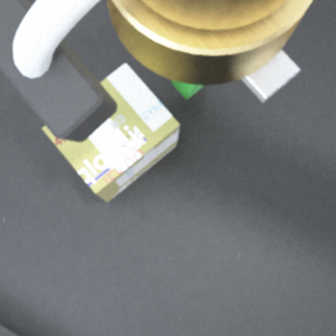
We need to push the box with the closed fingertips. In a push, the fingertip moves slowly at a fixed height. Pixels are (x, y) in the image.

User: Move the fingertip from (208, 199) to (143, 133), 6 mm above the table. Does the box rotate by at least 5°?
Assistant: Yes.
